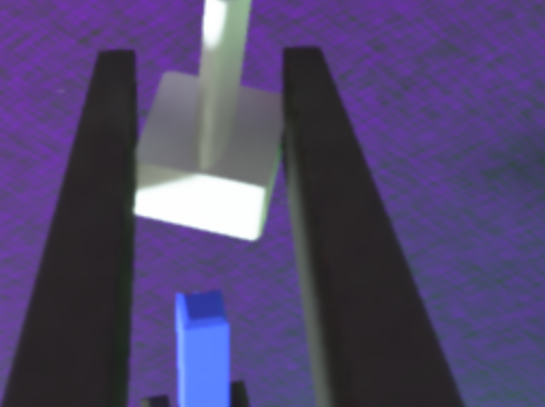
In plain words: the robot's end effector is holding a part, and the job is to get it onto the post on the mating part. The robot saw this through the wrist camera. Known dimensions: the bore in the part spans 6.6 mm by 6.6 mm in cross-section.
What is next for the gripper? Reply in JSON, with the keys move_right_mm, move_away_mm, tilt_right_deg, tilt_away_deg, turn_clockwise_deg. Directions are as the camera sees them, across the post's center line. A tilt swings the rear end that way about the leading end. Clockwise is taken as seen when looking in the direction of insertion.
{"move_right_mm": -0.9, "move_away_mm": 4.7, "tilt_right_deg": -5, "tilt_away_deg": 3, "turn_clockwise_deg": -21}
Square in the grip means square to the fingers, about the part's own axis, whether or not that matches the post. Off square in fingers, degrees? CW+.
+14°
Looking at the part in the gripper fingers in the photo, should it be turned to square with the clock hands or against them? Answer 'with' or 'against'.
against
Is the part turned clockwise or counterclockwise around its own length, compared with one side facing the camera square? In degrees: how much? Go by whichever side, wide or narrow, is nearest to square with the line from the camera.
Clockwise, 7°
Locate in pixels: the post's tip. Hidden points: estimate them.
(202, 305)
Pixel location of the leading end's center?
(207, 179)
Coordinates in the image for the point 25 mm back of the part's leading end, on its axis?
(226, 25)
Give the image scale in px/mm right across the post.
7.3
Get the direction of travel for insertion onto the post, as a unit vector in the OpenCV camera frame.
[0.03, 0.77, 0.63]
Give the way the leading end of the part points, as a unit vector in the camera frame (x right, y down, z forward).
[-0.06, 0.74, 0.67]
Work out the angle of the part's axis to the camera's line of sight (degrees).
42°
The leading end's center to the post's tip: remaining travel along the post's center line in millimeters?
29.0 mm
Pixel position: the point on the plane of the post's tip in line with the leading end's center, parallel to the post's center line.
(209, 332)
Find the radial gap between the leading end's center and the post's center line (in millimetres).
4.7 mm
